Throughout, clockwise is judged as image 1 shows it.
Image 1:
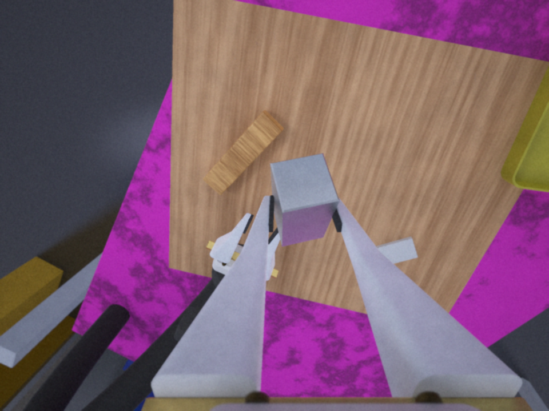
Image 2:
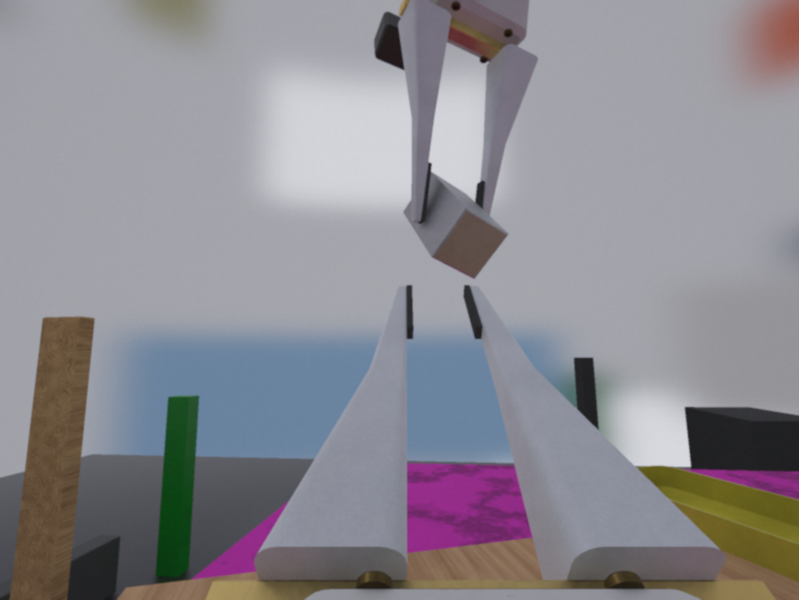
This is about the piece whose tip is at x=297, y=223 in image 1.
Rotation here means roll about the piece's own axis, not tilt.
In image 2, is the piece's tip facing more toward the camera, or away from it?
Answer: toward
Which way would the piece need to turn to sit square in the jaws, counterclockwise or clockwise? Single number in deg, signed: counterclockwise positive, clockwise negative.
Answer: -13
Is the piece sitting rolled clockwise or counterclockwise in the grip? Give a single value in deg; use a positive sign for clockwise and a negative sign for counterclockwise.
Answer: -13
